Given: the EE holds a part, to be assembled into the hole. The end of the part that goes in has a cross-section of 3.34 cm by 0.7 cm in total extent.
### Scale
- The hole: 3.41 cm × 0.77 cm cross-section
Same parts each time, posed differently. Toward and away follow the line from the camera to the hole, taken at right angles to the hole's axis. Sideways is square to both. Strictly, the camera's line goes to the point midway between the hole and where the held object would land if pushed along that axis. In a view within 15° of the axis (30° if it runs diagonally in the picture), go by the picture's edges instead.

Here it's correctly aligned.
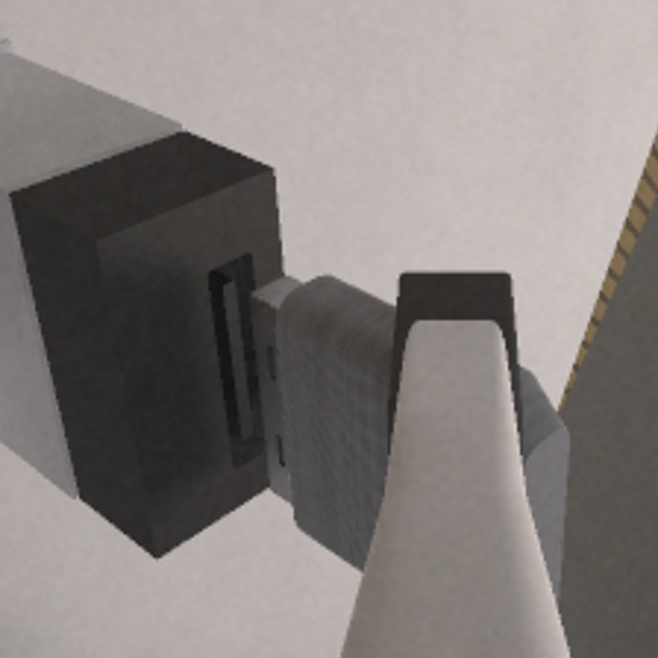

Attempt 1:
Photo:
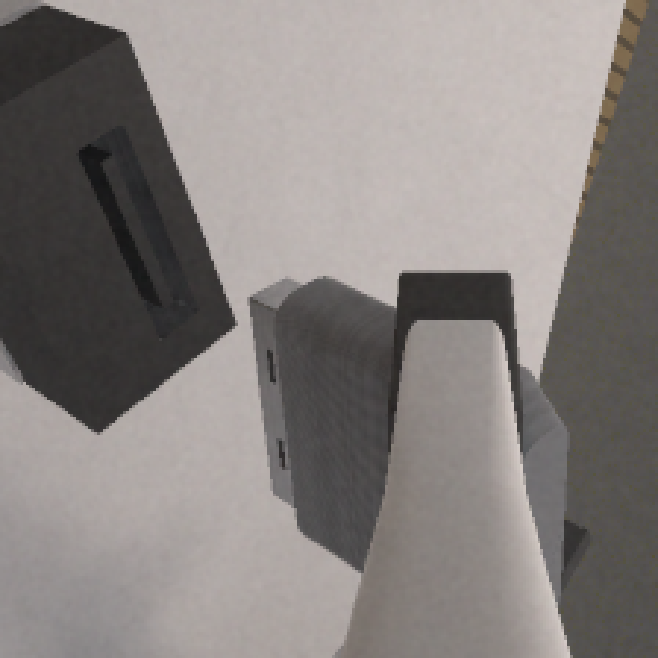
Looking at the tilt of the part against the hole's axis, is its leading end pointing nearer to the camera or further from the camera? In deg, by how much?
Further, 1°
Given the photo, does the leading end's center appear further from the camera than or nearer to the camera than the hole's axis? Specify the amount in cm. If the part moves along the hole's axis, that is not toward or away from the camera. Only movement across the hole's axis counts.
Further, 1.38 cm
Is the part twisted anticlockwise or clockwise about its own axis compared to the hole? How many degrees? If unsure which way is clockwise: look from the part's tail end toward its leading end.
Clockwise, 13°
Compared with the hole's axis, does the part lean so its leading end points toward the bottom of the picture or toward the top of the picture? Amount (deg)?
0°

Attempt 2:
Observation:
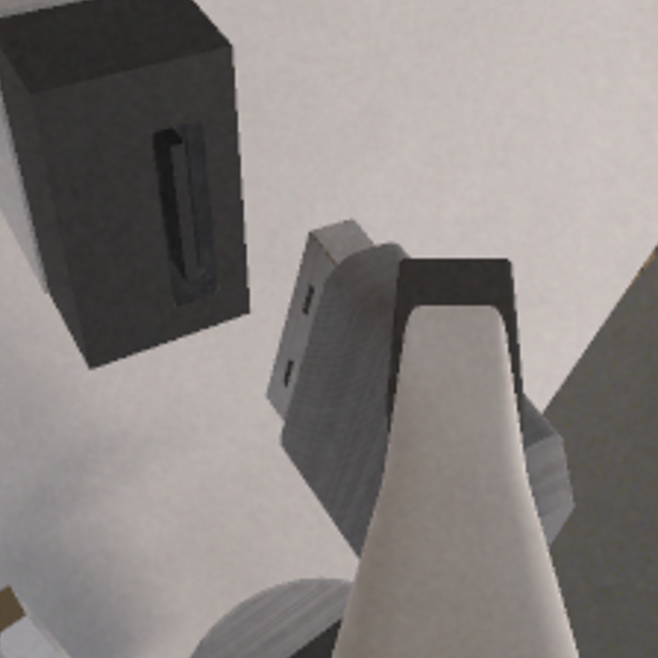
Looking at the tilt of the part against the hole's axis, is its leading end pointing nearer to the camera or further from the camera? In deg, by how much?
Nearer, 9°
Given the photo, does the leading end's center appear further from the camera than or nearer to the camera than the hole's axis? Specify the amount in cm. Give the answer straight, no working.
Nearer, 0.15 cm
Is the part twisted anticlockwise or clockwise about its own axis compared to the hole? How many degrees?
Clockwise, 9°
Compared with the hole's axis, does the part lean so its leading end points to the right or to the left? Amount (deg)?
Left, 1°

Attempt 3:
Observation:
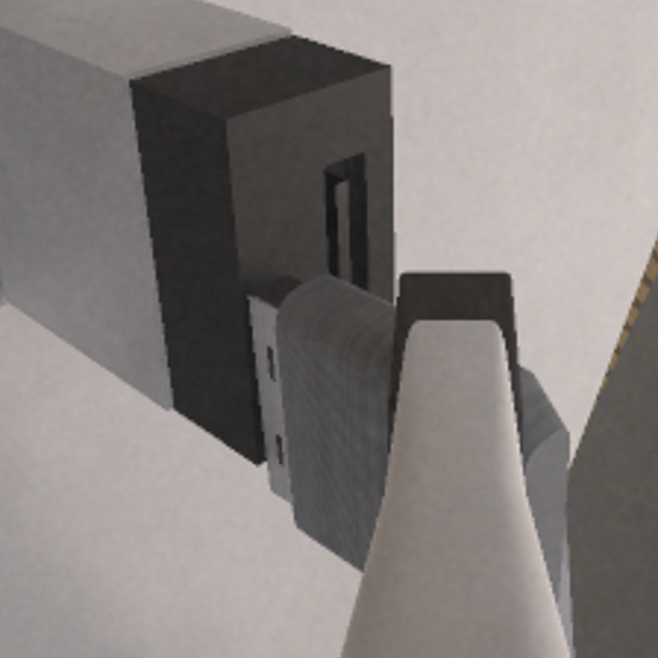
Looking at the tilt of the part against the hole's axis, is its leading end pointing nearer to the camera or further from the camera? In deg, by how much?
Nearer, 1°
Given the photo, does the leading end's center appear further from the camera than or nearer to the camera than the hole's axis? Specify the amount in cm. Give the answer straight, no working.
Nearer, 0.17 cm
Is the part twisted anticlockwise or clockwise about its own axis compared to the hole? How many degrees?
Anticlockwise, 1°
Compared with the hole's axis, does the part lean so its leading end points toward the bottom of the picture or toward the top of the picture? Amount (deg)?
0°

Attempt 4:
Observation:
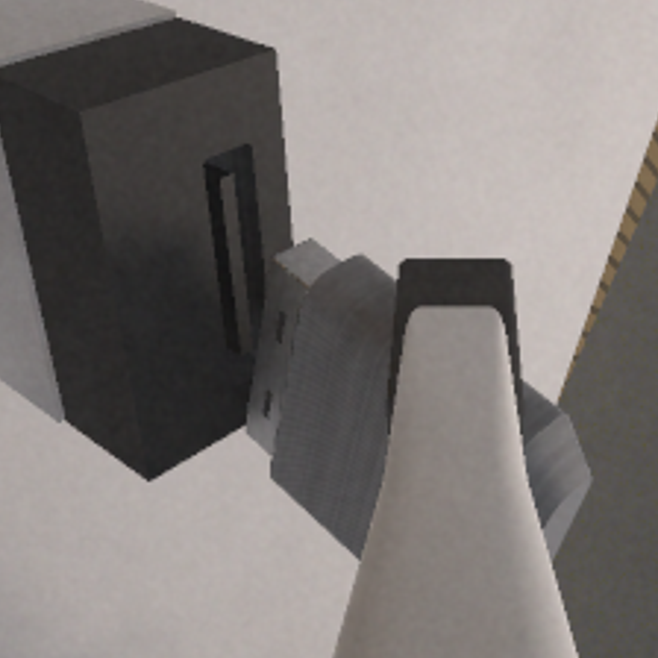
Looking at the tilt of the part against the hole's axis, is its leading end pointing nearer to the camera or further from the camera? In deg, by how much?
Nearer, 13°
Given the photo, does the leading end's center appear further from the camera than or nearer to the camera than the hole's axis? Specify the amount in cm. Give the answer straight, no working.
Further, 0.67 cm
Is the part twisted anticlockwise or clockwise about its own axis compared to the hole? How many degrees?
0°
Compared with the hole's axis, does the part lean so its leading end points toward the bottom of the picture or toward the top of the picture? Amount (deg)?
Up, 11°

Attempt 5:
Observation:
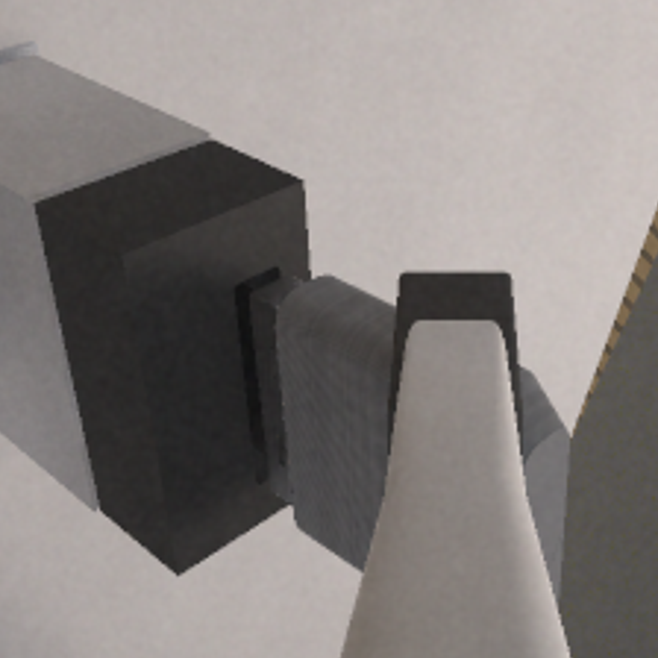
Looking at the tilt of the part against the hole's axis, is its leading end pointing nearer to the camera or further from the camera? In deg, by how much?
0°
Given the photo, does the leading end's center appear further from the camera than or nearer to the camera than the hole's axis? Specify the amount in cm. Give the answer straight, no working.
0.00 cm
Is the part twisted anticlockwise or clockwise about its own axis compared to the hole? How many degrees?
0°
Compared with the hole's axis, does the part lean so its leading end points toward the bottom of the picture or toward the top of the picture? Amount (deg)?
Down, 1°

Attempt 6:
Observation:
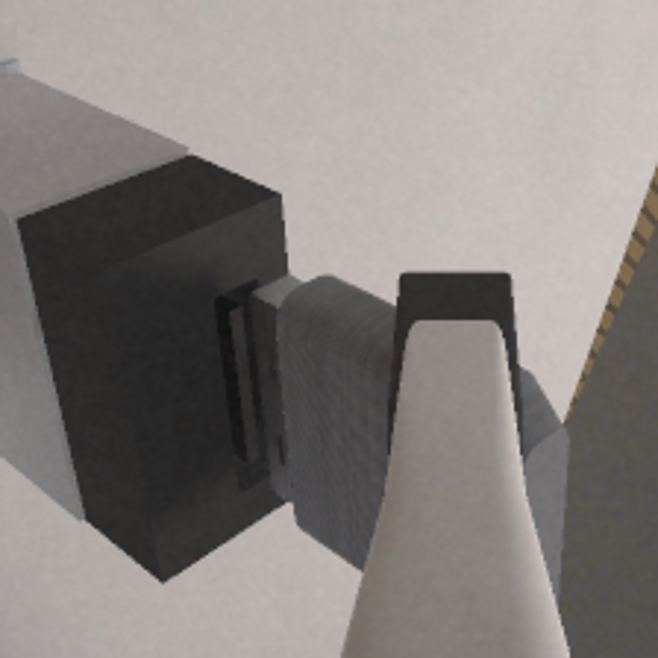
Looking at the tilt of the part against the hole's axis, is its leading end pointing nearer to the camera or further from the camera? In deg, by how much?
0°
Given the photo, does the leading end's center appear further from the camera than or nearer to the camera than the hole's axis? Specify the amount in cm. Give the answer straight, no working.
Nearer, 0.15 cm
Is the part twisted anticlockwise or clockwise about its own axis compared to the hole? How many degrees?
0°
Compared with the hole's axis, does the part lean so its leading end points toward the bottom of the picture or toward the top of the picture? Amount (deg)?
0°

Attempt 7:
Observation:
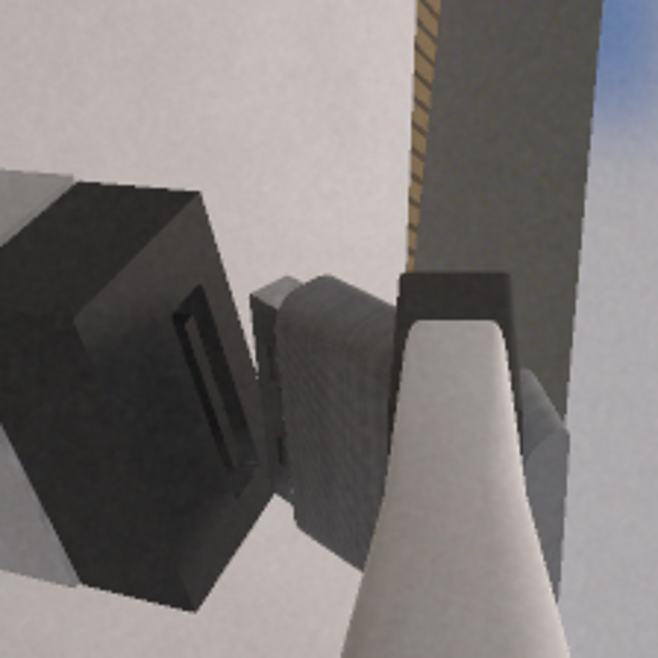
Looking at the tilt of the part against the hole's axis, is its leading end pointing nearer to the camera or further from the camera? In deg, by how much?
Further, 13°
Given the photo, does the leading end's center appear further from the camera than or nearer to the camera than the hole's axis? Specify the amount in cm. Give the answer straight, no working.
Further, 0.23 cm
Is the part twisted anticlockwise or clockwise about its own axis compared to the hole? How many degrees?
Clockwise, 8°
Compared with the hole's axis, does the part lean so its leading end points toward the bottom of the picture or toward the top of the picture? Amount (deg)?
Up, 16°
